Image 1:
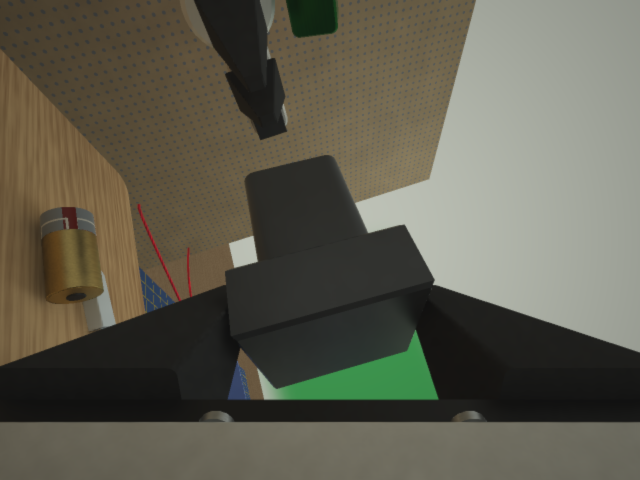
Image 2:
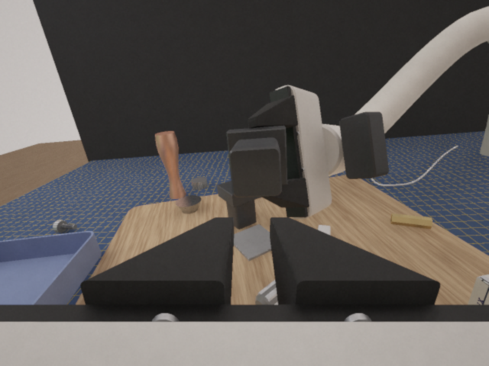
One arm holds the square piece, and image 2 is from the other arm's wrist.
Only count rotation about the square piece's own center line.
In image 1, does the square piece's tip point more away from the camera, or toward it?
away
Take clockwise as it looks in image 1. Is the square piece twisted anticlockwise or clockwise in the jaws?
anticlockwise
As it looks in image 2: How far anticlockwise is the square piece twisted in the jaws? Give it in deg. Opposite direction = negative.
-5
